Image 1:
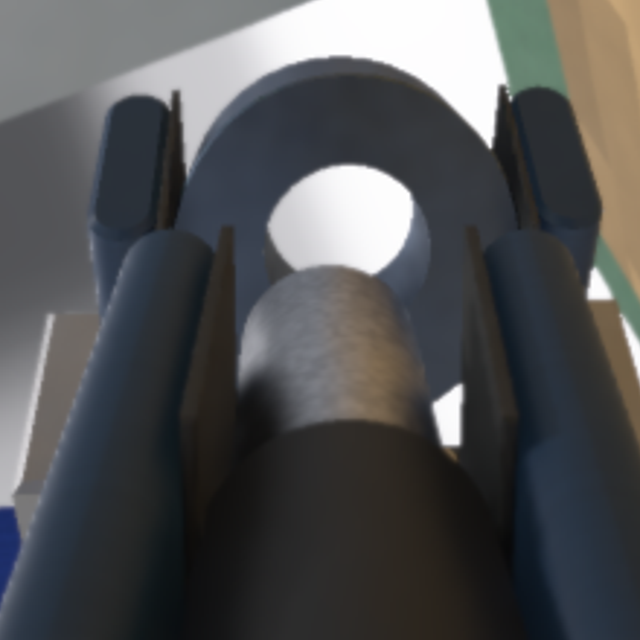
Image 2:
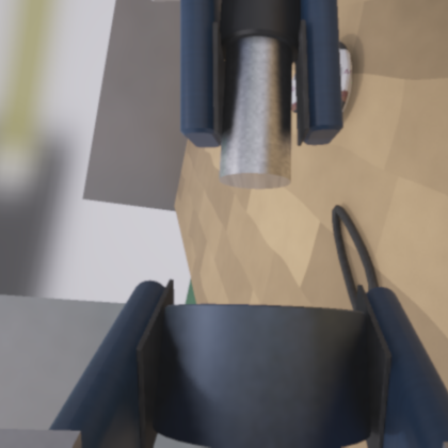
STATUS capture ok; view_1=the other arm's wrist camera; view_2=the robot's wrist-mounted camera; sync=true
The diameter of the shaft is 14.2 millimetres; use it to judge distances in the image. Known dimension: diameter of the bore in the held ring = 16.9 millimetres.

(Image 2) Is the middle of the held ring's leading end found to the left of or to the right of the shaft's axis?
right

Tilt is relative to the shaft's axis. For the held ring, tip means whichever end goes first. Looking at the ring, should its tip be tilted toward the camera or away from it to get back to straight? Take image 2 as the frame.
toward

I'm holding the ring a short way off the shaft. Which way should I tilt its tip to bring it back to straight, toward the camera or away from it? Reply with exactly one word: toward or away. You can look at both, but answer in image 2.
toward

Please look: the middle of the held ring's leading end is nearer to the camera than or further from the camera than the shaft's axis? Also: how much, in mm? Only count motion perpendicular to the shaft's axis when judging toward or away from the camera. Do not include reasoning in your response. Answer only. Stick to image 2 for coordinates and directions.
0.5 mm nearer

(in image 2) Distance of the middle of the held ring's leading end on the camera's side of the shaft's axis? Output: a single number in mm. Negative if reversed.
0.5

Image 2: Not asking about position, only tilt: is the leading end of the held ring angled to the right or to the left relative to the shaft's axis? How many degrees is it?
0 degrees

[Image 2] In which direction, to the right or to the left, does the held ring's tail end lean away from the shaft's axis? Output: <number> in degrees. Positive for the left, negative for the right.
0

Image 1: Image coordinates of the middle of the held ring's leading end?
x=347, y=250

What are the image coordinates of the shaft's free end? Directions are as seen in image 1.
x=329, y=350

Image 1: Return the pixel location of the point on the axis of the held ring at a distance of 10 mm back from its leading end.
x=342, y=226

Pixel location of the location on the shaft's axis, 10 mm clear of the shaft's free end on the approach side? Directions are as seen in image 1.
x=325, y=301

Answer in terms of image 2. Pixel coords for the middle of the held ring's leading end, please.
x=265, y=310

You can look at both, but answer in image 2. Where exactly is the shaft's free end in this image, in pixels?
x=255, y=181

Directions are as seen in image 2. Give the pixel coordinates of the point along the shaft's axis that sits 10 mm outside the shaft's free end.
x=253, y=232

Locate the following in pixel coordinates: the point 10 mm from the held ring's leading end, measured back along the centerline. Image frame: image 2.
x=263, y=370

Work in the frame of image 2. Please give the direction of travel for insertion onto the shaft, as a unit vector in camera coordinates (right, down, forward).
[0.03, -0.96, 0.27]

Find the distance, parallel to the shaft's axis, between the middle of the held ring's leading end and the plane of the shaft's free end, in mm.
24.0 mm

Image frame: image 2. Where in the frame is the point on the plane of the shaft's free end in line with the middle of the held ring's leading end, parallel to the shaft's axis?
x=268, y=181

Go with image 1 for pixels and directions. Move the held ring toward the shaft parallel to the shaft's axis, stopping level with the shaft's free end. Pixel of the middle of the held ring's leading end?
x=362, y=355

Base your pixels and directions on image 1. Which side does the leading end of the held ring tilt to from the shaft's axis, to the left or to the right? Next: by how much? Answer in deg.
1 degree right
